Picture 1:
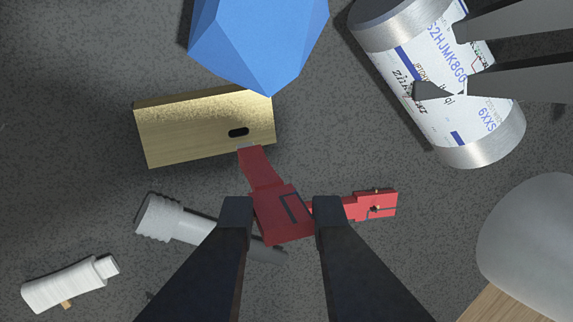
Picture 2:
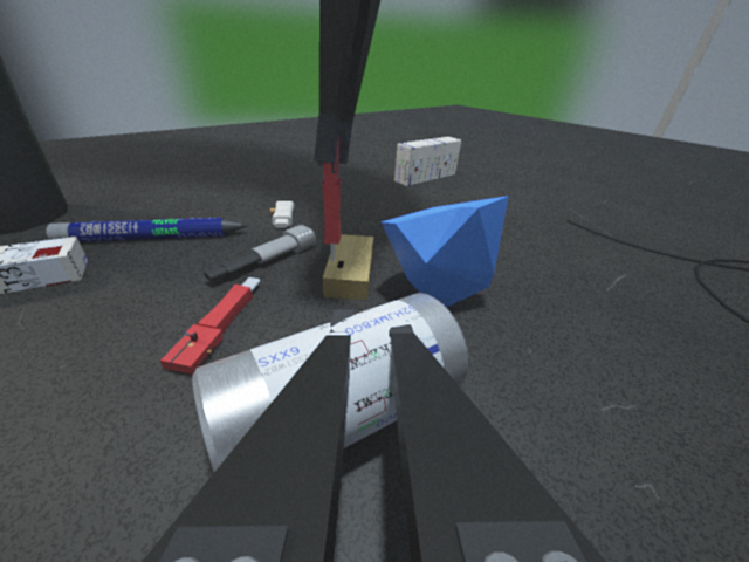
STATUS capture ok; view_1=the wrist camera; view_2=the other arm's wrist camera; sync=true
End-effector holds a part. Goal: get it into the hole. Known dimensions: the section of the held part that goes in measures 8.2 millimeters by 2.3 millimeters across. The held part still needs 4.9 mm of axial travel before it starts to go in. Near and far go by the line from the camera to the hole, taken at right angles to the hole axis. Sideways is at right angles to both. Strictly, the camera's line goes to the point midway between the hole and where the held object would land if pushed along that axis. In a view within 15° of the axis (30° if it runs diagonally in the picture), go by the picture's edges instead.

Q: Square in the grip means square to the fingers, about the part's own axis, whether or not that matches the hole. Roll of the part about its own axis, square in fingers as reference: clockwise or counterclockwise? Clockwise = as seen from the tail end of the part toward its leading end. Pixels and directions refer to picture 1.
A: counterclockwise
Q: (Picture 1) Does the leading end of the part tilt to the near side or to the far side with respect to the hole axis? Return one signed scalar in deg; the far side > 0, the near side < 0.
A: 0
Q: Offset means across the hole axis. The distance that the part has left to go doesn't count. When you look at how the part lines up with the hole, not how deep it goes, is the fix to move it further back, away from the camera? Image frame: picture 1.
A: No
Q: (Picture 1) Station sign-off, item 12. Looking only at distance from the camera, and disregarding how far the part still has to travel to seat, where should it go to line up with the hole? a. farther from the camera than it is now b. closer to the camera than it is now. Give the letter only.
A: b
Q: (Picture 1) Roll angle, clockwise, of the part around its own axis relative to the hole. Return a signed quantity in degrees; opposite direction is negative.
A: 0
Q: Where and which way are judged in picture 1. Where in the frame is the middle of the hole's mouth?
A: [238, 132]
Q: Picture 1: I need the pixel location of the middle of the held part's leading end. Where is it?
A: [244, 144]
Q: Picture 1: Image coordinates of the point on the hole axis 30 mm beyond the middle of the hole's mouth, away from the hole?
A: [251, 157]
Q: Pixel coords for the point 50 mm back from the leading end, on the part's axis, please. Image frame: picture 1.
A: [271, 195]
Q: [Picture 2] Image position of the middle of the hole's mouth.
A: [340, 264]
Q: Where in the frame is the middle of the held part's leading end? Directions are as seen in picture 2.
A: [333, 258]
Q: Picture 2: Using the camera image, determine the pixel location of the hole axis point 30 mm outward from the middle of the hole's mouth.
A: [340, 221]
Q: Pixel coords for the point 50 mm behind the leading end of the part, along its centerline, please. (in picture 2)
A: [331, 180]
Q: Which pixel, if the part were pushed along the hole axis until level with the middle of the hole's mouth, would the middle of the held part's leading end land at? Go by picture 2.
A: [333, 264]
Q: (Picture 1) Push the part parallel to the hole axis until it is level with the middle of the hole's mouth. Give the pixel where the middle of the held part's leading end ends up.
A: [242, 141]
